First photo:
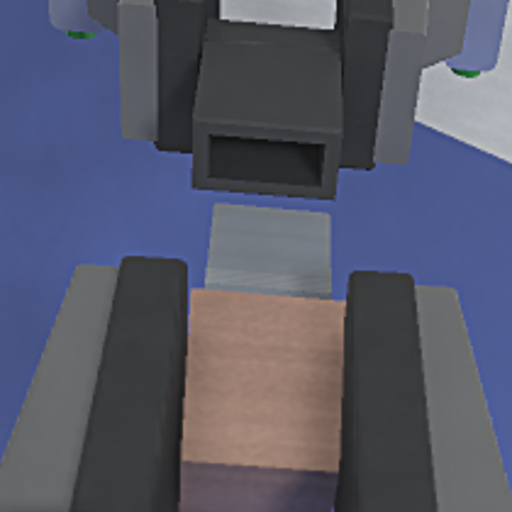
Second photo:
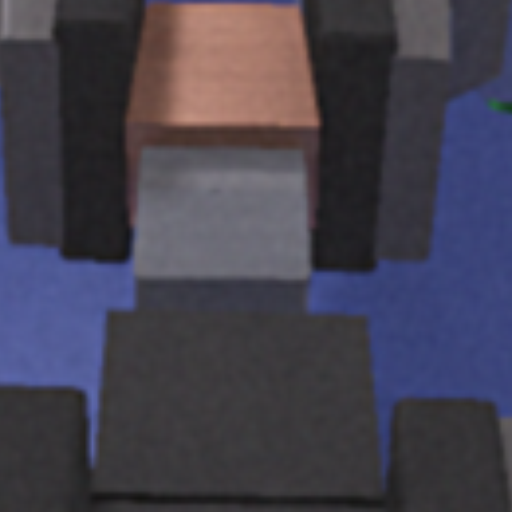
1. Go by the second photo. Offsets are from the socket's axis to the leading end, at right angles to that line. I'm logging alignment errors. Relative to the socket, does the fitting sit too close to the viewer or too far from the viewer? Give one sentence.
It sits too far from the viewer.
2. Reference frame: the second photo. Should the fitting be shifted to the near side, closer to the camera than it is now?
Yes
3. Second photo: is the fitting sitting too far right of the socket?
no
